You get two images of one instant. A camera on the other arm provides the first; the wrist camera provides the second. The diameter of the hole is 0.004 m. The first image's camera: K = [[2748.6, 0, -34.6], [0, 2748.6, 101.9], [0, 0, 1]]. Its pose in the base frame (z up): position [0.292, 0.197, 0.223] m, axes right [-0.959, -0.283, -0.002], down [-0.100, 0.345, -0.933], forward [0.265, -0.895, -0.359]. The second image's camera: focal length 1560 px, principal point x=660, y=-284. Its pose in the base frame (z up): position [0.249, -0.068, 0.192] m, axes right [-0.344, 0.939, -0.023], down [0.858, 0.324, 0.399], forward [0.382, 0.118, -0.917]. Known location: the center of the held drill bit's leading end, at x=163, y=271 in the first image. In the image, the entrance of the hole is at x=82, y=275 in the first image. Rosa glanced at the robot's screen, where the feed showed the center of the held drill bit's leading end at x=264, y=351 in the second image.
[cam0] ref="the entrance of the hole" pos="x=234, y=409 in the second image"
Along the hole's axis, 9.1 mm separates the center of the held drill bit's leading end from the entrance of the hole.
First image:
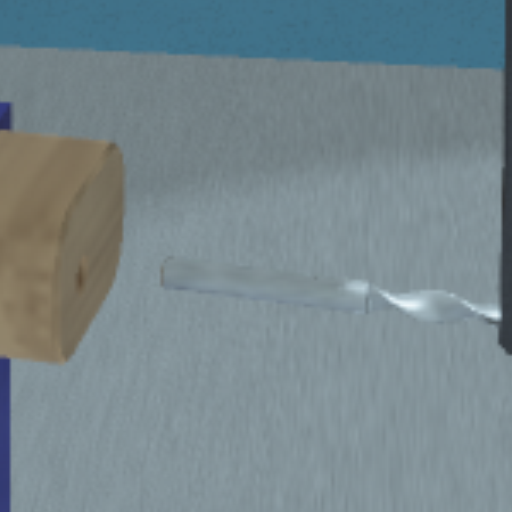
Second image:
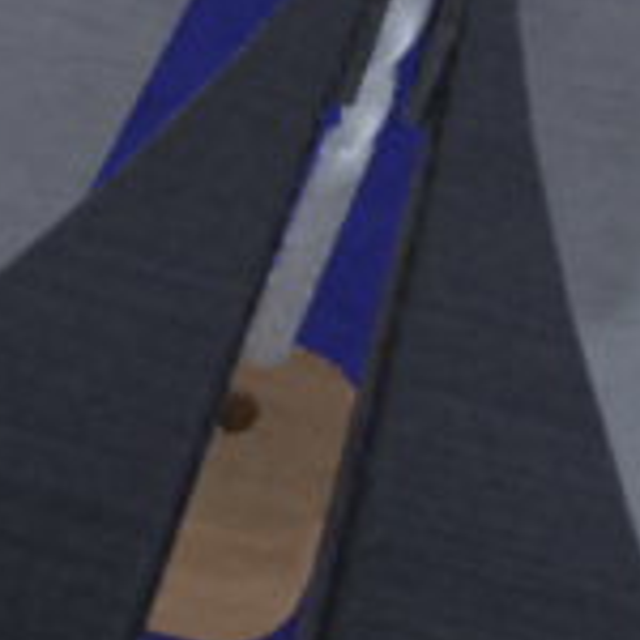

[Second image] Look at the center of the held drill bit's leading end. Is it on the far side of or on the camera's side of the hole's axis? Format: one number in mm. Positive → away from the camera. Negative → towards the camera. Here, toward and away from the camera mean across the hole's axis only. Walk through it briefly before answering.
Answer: The second image: leading end at x=264, y=351, hole at x=234, y=409
The first image: leading end at x=163, y=271, hole at x=82, y=275
Let g be the gap along the axis, d the offset away from the second image's camera, and s the offset to the right in the second image
s ≈ 0.7 mm
In the second image it looks 4.5 mm out along the axis: 0.65 g + 0.76 d = 4.5
In the first image it looks 8.6 mm out along the axis: 0.98 g + 0.09 d - 0.2 s = 8.6
Solving: g = 9.1 mm, d = -1.9 mm
So: -1.9
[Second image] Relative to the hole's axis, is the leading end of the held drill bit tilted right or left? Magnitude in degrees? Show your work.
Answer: Leading end at x=264, y=351
30 mm back along its center line: x=382, y=59
If it were straight, that would be at x=369, y=53
The difference has a component of 14.7 px right
At about 14.21 px/mm, that's 14.7 / 14.21 = 1.0 mm
Its back end leans asin(1.0 / 30) = 2° that way, so its leading end points left
So: Left, 2 degrees
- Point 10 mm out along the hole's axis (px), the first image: x=172, y=286
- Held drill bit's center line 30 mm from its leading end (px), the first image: x=443, y=307
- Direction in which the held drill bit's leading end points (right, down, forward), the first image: [-0.95, -0.11, 0.30]
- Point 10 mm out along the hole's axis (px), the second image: x=264, y=322
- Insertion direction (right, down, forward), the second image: [-0.34, 0.86, 0.38]
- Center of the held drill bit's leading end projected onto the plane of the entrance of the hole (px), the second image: x=236, y=431
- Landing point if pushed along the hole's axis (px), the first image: x=80, y=262
